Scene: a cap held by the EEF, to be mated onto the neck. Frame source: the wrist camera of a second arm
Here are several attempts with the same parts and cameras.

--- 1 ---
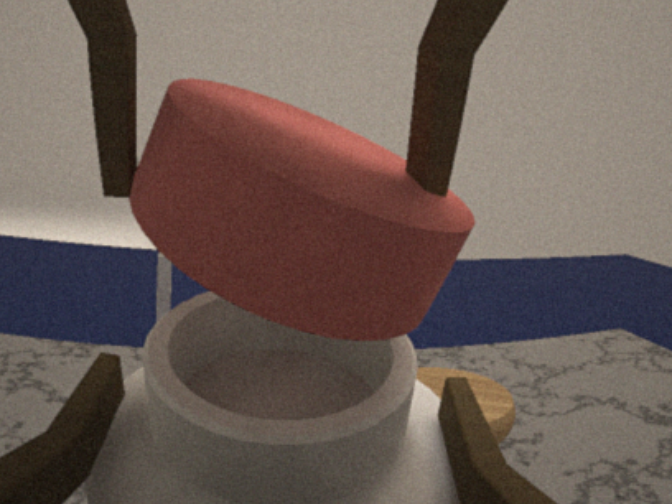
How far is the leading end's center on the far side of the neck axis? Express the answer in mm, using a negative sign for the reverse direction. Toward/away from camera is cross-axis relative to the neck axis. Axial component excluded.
+5.8
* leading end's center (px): [281, 243]
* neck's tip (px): [280, 345]
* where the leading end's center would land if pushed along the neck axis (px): [278, 326]

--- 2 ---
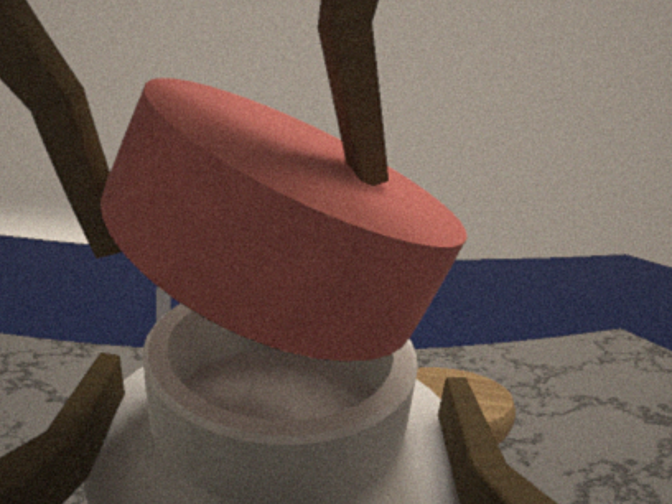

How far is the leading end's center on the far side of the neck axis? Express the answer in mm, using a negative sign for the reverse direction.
+0.5
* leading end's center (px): [261, 254]
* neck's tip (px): [280, 345]
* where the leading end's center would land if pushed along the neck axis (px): [259, 342]

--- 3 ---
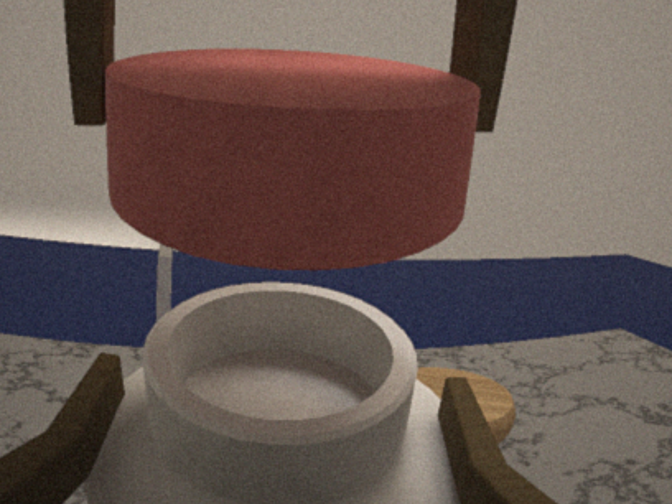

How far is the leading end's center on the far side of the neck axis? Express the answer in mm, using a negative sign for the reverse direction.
0.0
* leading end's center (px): [287, 189]
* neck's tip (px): [280, 345]
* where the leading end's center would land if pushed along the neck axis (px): [280, 345]

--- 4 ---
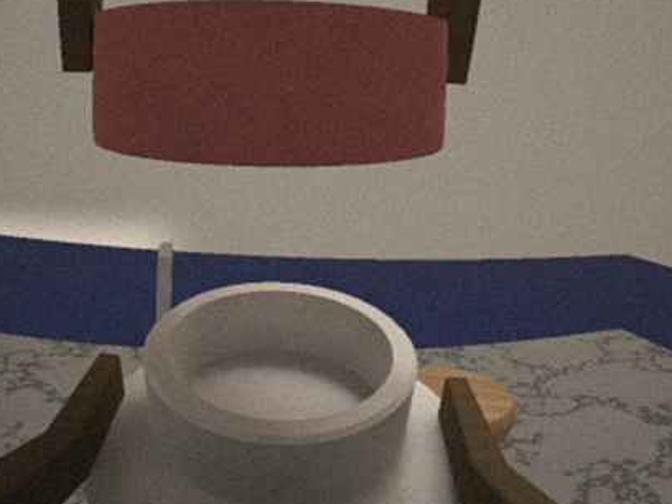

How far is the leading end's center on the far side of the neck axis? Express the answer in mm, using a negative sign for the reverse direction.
+3.3
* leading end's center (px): [268, 139]
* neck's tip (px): [280, 345]
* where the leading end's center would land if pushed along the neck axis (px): [262, 333]

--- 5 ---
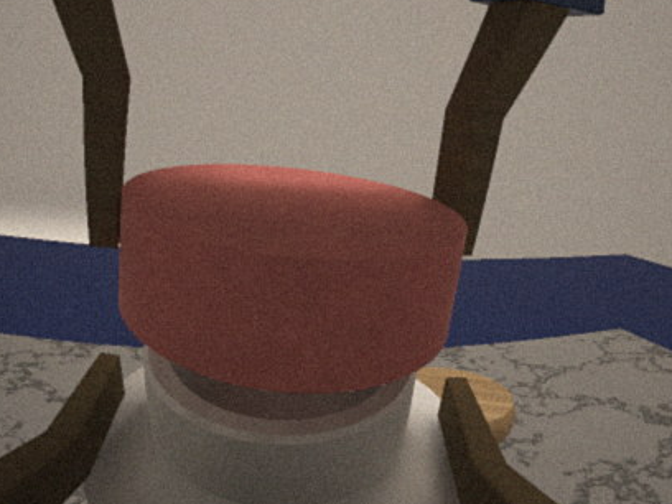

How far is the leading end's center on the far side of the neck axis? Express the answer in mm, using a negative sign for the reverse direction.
-0.6
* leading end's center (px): [284, 306]
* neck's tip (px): [280, 345]
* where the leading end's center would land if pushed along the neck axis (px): [282, 347]
